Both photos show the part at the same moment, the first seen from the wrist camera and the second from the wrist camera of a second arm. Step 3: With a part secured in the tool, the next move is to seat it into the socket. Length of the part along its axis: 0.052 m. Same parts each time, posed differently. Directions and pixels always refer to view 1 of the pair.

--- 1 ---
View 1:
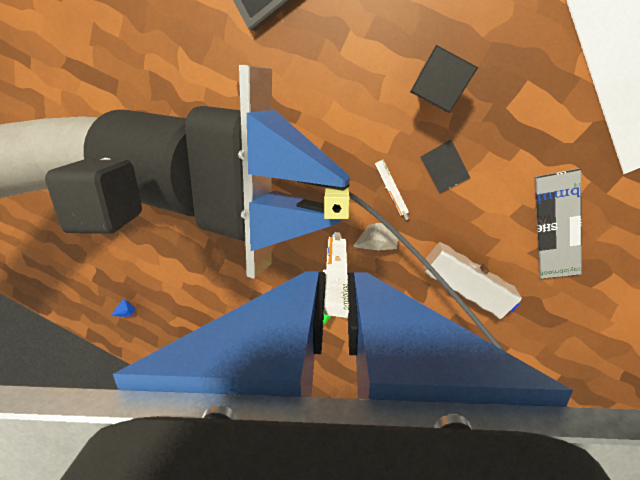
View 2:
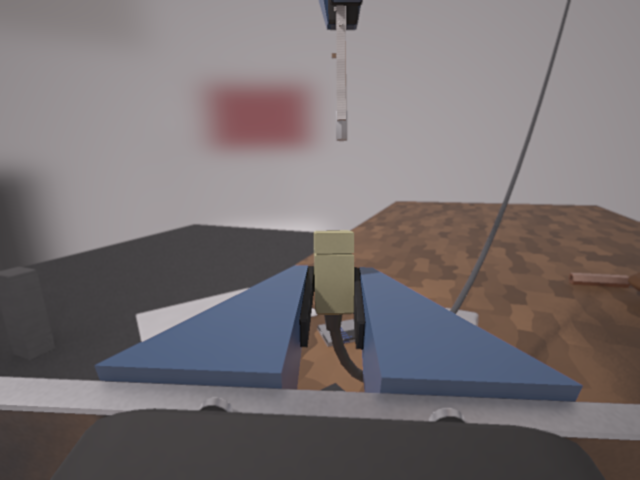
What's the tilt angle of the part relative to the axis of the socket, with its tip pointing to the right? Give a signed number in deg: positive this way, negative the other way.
0.0

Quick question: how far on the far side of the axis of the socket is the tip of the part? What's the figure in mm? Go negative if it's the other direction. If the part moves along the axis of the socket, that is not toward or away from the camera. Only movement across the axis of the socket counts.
2.8

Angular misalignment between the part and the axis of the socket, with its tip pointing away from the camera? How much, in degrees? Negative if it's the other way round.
-0.1
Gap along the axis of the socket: 26.7 mm

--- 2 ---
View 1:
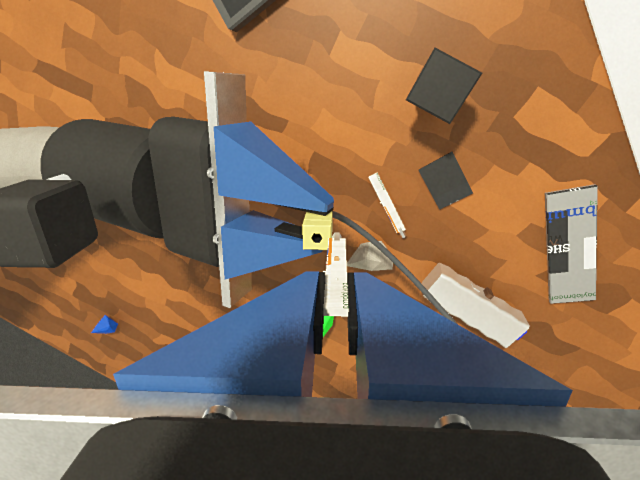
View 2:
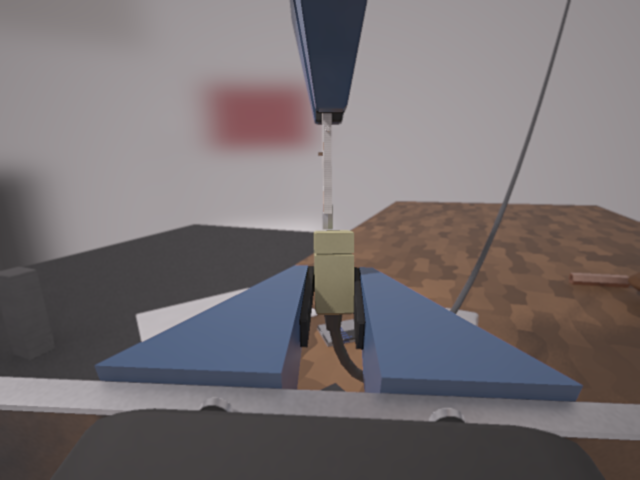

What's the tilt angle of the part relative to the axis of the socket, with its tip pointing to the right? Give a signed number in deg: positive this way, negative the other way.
-0.6

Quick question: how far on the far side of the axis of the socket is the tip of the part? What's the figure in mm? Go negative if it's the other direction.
-1.9

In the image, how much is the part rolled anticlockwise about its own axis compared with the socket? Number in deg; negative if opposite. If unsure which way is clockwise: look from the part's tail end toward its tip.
0.0

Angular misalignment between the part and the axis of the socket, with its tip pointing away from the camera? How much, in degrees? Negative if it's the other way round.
0.1
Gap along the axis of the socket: 0.2 mm

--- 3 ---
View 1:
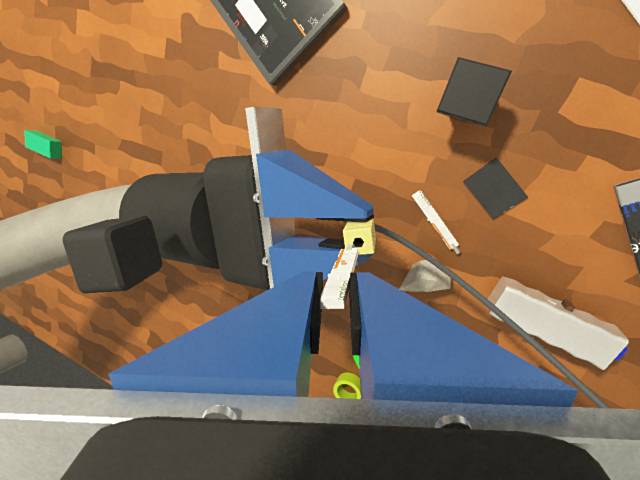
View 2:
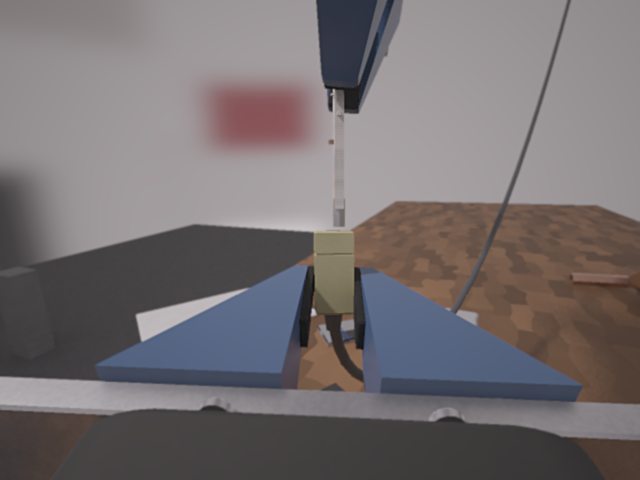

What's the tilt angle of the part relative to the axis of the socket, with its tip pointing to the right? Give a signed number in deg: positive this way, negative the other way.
0.0

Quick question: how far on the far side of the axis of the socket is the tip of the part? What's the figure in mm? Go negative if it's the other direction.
2.7

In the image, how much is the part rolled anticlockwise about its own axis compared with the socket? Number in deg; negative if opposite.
-1.1

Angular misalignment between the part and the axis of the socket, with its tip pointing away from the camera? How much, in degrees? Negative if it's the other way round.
0.0
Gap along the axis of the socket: 1.3 mm
